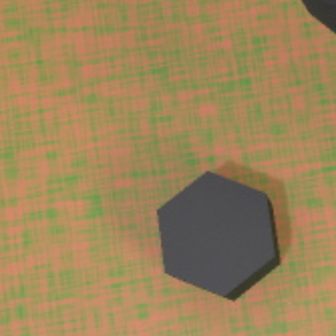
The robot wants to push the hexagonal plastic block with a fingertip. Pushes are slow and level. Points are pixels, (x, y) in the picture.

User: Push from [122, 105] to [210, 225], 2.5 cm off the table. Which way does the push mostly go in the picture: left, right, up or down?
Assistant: down

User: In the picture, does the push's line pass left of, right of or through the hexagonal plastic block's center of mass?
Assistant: Through it

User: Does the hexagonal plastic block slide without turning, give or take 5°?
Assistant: Yes
